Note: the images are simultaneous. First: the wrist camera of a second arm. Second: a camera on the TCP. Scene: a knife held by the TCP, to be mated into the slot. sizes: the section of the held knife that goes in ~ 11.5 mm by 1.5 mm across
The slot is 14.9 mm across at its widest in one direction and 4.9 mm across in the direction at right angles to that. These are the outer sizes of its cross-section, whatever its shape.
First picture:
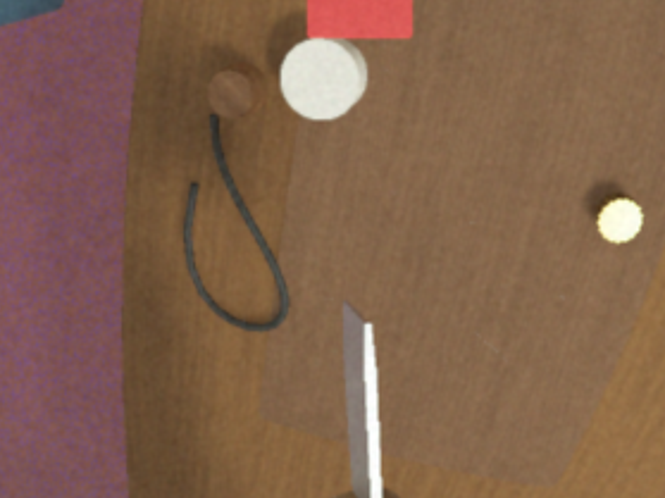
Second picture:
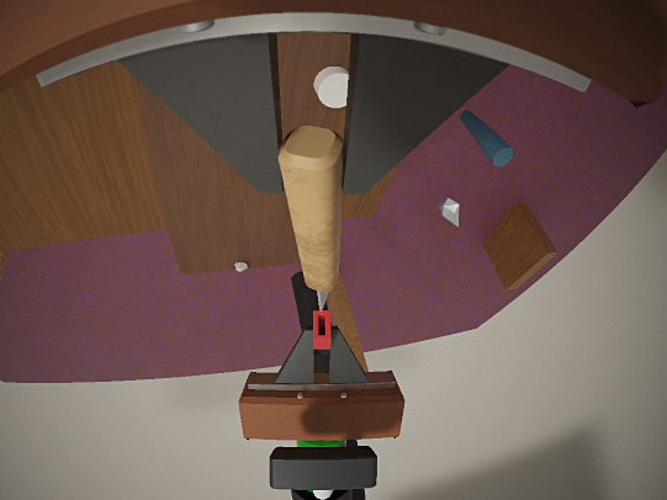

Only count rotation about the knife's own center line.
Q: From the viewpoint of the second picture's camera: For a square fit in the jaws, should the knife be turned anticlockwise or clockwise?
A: Anticlockwise
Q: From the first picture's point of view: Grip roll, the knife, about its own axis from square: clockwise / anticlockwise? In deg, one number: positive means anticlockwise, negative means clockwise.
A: 19
